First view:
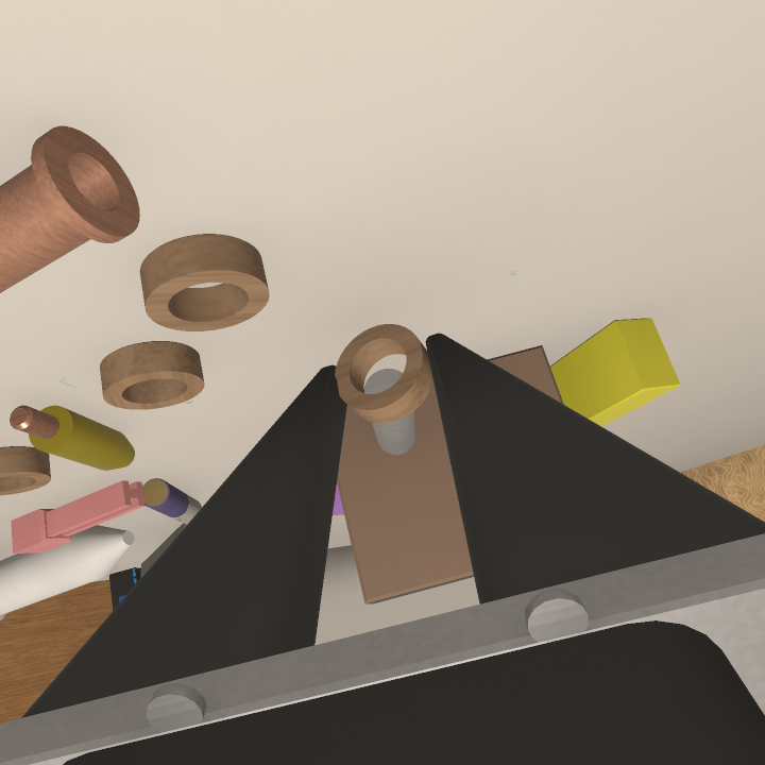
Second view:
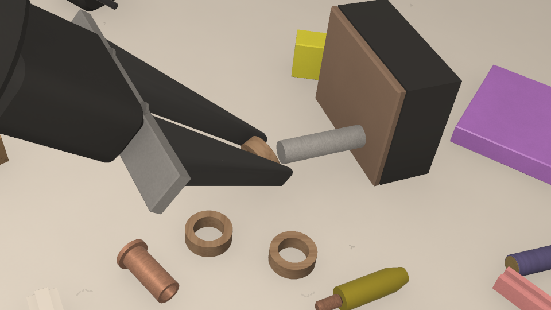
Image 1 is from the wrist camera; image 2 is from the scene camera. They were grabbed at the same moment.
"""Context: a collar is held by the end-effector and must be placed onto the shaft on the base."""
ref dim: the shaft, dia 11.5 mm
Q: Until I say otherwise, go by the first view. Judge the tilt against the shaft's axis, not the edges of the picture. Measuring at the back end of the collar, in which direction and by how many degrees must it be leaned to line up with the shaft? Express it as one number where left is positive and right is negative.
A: -20°
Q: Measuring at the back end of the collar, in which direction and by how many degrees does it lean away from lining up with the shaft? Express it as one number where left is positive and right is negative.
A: +20°
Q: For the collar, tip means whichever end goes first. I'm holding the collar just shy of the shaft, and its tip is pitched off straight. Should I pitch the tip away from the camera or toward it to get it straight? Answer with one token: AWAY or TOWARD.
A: AWAY
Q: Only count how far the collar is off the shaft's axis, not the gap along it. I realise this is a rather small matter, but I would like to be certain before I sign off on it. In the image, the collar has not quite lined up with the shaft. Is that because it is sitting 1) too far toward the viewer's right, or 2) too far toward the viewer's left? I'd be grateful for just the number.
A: 1
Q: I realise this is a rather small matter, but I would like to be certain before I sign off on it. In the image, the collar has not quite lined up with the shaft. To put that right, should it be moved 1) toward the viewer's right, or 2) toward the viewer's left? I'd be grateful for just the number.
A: 2
